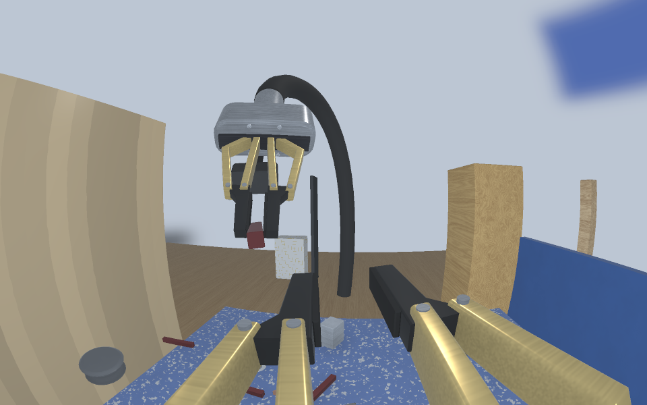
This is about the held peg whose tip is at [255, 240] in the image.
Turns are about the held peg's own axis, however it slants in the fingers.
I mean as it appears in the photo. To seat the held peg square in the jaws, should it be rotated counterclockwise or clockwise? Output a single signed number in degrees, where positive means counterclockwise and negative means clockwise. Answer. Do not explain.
-8
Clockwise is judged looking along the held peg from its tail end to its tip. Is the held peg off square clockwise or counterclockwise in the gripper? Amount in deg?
clockwise, 8 deg
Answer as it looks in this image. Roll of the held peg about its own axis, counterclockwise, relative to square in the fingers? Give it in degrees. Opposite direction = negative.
8
